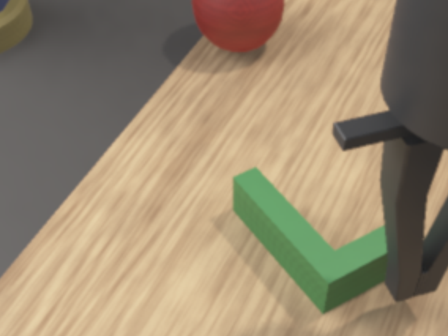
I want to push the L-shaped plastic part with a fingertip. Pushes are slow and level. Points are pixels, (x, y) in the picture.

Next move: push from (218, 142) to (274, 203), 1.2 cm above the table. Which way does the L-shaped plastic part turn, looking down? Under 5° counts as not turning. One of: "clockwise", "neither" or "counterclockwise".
neither
